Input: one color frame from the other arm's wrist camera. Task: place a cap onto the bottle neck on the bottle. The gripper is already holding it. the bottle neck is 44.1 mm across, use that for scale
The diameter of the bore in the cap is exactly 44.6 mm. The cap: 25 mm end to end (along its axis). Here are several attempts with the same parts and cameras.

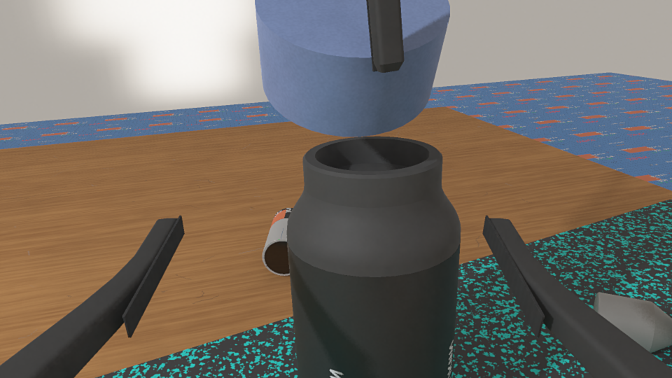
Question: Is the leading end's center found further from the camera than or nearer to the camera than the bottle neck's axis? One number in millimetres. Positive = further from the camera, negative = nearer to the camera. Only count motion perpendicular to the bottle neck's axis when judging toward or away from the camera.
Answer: -3

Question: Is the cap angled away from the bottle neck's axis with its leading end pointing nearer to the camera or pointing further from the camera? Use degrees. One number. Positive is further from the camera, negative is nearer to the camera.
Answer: 29.6

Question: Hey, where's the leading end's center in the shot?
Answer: (347, 78)

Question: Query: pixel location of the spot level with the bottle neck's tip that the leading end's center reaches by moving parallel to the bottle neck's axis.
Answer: (349, 156)

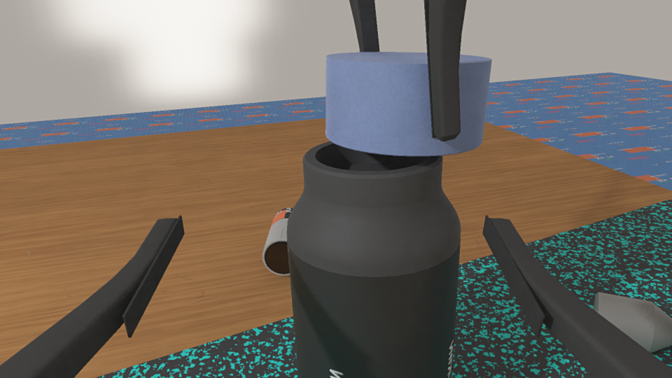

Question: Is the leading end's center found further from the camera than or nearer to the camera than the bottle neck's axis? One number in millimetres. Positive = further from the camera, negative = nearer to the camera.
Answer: 5

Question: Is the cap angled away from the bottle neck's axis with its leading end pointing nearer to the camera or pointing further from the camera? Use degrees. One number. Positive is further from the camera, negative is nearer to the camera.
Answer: -1.6

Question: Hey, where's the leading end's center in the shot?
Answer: (402, 136)

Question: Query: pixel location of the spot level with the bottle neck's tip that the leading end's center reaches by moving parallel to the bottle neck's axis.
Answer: (402, 148)
